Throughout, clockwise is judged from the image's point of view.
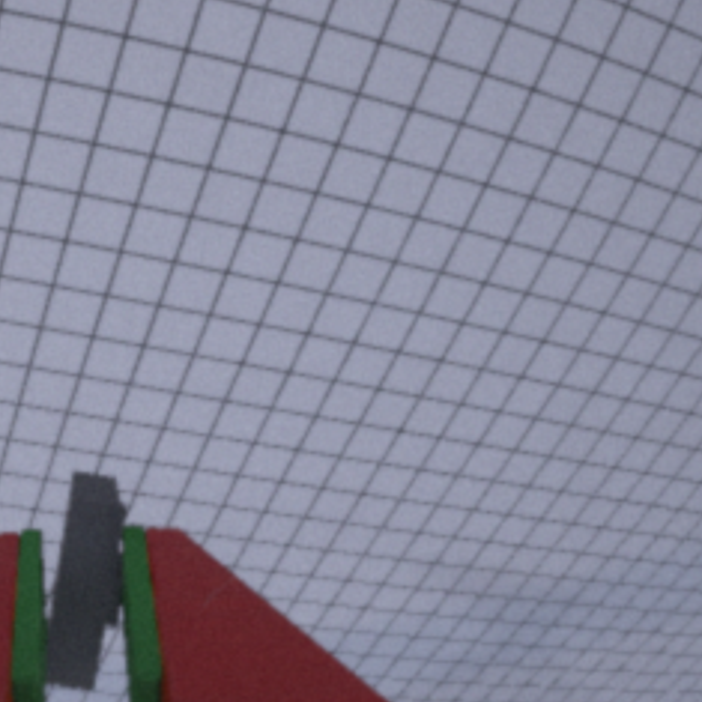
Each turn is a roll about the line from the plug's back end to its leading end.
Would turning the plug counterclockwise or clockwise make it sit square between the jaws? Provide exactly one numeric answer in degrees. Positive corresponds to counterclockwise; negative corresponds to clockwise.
+11
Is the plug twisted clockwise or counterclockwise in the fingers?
clockwise
